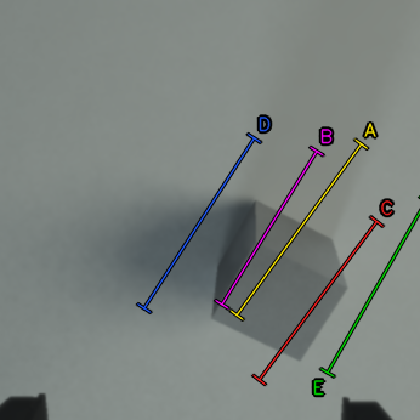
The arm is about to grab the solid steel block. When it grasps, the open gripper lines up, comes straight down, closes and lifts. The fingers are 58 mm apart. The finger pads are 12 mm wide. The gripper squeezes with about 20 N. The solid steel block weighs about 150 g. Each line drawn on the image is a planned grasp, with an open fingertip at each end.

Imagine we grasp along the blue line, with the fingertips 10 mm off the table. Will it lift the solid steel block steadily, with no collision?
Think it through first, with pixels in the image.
Open fingertips: (144, 308) and (254, 138)
Way in: clear.
Between the pads: nothing. They close 5 mm to the side of it.
Answer: No.
